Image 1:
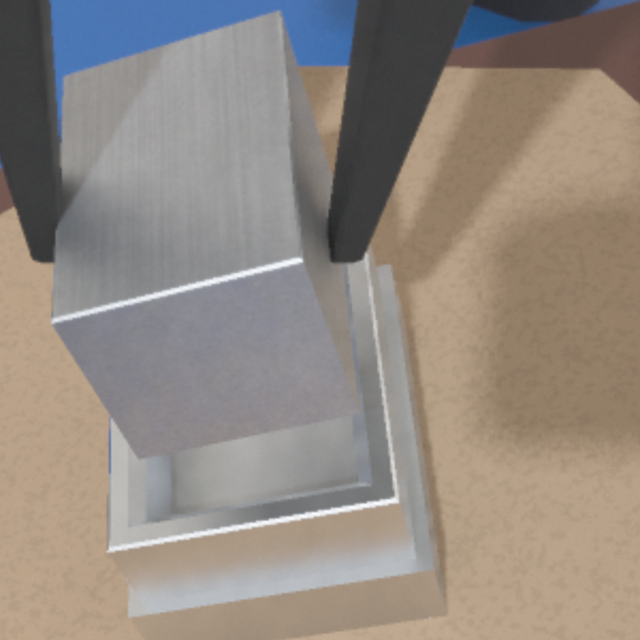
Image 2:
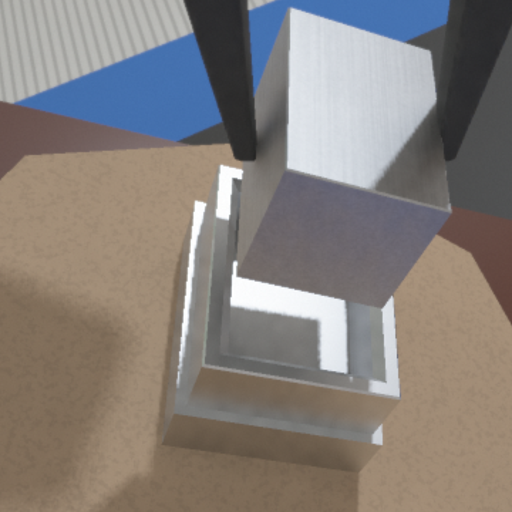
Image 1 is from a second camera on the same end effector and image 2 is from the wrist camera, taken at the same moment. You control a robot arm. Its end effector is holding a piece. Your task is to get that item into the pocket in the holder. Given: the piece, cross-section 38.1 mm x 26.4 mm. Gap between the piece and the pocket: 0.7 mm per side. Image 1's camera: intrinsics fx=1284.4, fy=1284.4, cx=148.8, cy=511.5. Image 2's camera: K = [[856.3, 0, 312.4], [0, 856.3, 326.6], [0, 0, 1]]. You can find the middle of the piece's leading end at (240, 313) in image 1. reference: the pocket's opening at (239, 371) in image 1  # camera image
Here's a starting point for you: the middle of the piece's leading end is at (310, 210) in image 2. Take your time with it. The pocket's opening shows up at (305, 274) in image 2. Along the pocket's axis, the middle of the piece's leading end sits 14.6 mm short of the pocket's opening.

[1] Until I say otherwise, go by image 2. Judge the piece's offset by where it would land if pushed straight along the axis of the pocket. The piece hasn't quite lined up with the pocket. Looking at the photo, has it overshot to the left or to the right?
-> It has overshot to the left.
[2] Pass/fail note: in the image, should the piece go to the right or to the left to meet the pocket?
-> To the right
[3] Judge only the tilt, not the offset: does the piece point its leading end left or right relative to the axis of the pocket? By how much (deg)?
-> 2 deg left
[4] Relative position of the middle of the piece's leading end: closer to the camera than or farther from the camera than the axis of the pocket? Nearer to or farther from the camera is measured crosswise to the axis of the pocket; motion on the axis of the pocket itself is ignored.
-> farther
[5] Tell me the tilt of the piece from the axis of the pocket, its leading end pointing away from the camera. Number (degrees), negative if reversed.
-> -1
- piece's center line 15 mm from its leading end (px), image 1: (203, 230)
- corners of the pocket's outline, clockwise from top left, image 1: (141, 283), (330, 240), (356, 474), (141, 513)
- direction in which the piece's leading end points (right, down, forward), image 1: [0.34, 0.51, 0.79]
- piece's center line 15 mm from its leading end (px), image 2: (340, 153)
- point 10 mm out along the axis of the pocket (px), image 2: (321, 242)
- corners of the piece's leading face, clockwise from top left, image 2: (244, 120), (372, 155), (382, 309), (235, 278)
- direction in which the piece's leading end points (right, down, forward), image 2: [-0.34, 0.54, 0.77]
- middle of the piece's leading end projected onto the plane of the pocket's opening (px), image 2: (287, 259)
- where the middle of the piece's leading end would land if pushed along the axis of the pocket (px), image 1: (268, 383)
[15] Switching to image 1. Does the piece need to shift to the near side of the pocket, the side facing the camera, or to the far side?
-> far
